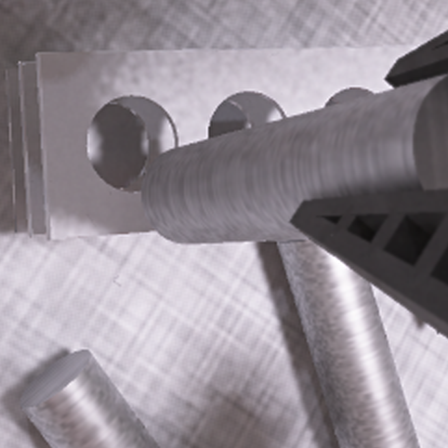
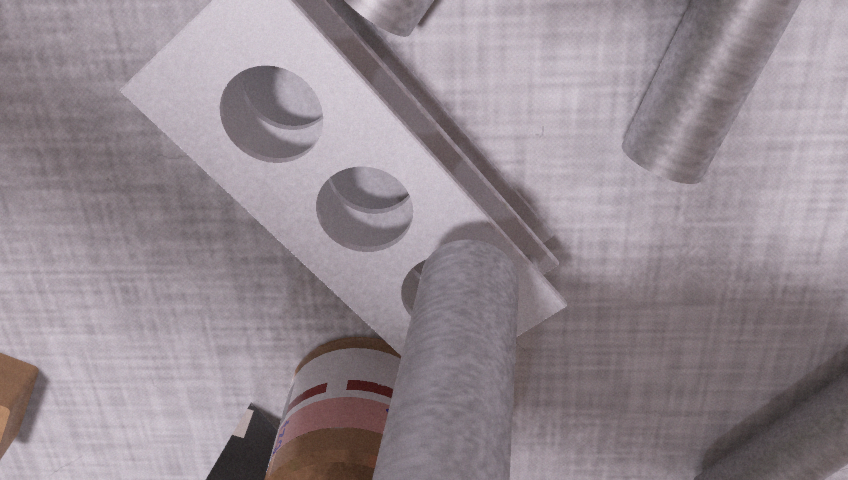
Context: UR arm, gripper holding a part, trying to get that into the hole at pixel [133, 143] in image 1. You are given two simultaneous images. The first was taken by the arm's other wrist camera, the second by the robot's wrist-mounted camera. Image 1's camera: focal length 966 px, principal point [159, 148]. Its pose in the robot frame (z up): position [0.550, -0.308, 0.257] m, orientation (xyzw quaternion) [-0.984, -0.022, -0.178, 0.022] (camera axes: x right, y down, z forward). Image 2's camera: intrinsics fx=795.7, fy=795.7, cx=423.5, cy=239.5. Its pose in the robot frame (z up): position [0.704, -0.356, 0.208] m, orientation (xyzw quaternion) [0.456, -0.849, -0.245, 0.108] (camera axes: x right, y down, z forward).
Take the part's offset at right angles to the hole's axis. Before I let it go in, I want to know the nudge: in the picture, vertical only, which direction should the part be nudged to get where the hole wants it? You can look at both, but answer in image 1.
Up
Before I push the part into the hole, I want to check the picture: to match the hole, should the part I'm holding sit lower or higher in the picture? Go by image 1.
higher
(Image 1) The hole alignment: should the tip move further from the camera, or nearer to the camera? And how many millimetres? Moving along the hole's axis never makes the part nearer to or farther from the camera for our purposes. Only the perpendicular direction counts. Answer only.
6.6 mm nearer
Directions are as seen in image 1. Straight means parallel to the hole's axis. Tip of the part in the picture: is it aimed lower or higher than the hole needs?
lower
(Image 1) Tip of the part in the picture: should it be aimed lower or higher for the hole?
higher
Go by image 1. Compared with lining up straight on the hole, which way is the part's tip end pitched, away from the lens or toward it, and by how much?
Toward the lens, 3°
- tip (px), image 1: [186, 195]
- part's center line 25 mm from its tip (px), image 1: [243, 186]
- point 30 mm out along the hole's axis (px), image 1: [185, 137]
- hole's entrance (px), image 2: [446, 294]
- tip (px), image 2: [469, 281]
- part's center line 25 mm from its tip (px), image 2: [458, 359]
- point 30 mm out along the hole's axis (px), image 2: [444, 381]
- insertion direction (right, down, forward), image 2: [0.04, -0.51, 0.86]
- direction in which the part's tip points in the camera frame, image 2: [0.13, -0.52, 0.85]
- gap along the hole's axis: 12.9 mm
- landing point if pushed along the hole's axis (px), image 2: [469, 249]
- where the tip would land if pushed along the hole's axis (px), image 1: [164, 194]
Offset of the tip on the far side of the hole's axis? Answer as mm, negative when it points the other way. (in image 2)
-12.3
